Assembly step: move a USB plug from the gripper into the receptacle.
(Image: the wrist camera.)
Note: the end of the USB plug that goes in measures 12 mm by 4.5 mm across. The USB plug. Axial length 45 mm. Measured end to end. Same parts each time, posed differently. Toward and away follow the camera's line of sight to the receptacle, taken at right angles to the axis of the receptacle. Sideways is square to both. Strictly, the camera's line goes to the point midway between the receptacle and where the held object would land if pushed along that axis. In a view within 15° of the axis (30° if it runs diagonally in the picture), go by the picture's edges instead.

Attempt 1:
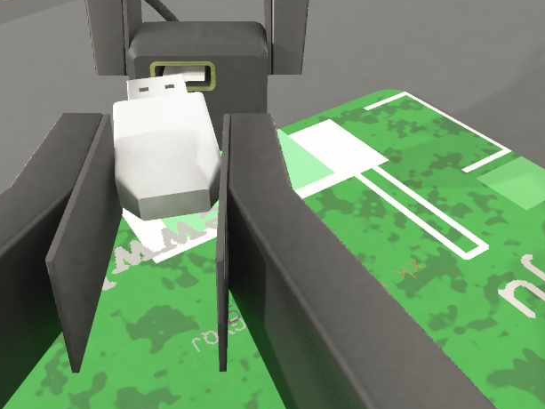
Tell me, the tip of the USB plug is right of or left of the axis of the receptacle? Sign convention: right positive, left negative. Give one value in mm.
-5.2

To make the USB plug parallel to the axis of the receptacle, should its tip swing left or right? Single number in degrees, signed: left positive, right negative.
-10

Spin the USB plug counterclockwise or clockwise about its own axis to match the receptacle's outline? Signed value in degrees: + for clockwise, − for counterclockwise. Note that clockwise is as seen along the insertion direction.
2

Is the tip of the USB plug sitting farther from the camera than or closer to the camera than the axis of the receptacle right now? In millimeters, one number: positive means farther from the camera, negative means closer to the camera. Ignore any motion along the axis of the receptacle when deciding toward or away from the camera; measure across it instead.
-0.4
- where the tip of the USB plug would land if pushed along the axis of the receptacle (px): (161, 68)
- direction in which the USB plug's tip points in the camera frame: [-0.20, -0.56, 0.81]

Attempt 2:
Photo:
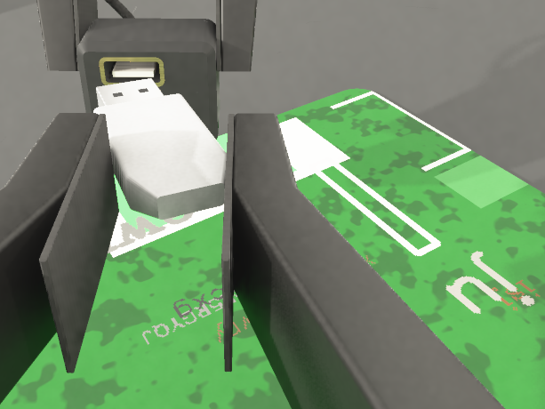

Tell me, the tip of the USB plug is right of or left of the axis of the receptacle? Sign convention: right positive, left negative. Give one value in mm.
0.1

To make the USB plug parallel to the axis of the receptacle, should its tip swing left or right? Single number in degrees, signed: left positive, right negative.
-20

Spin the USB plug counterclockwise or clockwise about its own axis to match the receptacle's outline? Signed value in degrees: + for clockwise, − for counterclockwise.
0

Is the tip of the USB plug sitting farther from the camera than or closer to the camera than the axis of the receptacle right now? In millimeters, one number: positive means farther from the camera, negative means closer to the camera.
-1.8
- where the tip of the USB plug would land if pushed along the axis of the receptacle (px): (134, 65)
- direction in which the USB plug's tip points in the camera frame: [-0.40, -0.51, 0.76]

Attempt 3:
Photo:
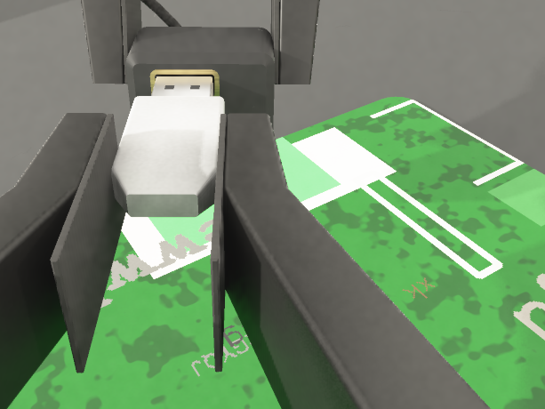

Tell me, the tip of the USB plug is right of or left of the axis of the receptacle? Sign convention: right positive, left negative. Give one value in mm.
0.0

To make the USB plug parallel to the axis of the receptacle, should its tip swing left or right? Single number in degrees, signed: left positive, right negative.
0

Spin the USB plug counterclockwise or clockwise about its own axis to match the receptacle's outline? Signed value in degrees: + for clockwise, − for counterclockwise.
0

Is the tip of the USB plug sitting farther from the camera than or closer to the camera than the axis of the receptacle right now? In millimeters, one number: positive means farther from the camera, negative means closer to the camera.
0.0
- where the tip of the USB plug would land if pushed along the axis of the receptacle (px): (185, 85)
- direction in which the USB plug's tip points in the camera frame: [-0.02, -0.56, 0.83]

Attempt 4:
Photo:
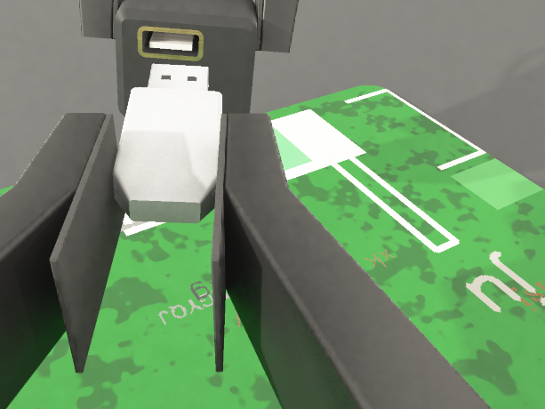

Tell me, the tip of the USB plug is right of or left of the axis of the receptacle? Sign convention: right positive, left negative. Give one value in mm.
3.6

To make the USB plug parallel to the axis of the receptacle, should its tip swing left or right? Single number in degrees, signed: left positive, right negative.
-3

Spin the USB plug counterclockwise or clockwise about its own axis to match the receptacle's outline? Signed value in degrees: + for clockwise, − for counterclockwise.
0

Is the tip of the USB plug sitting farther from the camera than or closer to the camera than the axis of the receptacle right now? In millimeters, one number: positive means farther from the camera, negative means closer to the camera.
1.2
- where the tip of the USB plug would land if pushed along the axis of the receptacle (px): (184, 53)
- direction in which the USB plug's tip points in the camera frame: [-0.05, -0.63, 0.77]

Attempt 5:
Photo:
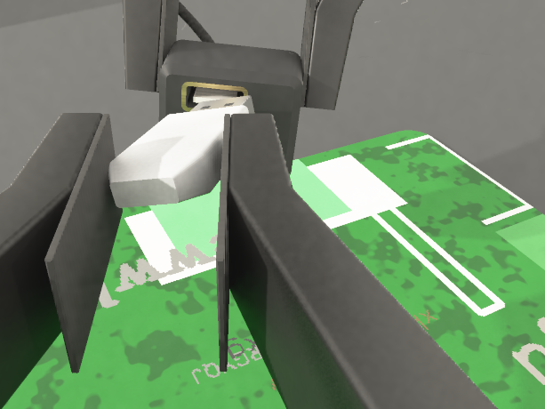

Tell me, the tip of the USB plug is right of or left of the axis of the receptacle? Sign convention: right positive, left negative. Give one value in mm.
3.2

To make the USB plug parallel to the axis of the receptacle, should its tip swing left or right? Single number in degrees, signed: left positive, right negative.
13

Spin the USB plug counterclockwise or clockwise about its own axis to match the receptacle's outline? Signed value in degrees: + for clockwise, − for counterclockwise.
18
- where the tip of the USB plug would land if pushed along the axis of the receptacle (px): (228, 101)
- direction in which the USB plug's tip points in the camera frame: [0.24, -0.41, 0.88]

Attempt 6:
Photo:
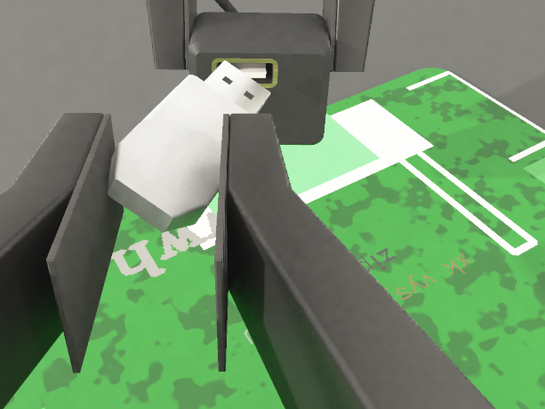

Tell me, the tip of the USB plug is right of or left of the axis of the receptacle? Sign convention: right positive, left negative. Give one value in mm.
-0.1

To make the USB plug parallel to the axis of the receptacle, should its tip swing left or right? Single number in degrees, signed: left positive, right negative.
21

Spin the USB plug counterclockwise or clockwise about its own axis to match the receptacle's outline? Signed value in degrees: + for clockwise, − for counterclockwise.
-27

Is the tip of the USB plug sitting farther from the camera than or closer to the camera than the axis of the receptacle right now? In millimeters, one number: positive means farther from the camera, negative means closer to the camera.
-2.3
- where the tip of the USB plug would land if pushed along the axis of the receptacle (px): (244, 64)
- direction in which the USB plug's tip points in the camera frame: [0.35, -0.57, 0.75]
